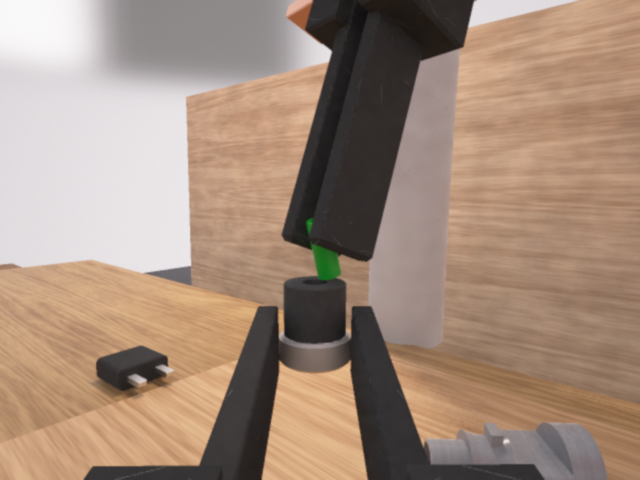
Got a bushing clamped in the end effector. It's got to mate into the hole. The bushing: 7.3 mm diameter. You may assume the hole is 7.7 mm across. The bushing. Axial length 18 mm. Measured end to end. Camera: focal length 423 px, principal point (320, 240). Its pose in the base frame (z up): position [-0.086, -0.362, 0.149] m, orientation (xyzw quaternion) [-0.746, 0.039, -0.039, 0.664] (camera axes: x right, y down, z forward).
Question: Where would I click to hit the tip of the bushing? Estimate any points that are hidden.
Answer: (329, 275)

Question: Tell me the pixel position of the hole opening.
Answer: (314, 282)

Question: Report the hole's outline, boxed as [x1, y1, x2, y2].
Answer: [302, 279, 327, 284]

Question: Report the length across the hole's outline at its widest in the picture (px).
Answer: 26 px

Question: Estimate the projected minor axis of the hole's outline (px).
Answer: 5 px

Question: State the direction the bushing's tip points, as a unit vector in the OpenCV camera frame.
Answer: [0.20, 0.94, 0.27]

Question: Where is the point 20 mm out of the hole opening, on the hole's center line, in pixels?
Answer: (314, 215)

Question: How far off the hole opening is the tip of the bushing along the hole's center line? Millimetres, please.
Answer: 1.3 mm

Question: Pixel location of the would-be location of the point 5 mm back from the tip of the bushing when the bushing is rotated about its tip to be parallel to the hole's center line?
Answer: (329, 259)

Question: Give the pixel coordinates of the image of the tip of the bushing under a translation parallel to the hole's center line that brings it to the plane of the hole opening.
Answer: (329, 279)

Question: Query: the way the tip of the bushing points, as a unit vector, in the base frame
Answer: [0.22, 0.13, -0.97]

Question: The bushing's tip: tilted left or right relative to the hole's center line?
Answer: Right

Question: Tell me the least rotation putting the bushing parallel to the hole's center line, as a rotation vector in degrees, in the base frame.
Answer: [-8, 12, 0]

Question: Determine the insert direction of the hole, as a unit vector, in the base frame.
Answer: [0.01, 0.00, -1.00]

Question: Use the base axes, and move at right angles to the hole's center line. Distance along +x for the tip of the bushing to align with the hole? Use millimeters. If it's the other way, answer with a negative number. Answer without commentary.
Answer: -4.9

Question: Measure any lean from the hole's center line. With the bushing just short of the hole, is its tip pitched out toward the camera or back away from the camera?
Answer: Back away from the camera

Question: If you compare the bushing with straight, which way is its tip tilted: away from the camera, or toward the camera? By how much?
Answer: Away from the camera, 9 degrees

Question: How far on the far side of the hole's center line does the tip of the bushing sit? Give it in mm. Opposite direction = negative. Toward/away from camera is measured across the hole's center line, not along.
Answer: 4.1

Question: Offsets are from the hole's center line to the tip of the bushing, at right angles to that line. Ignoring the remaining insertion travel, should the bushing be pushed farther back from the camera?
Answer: No.

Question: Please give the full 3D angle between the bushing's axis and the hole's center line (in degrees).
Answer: 15 degrees
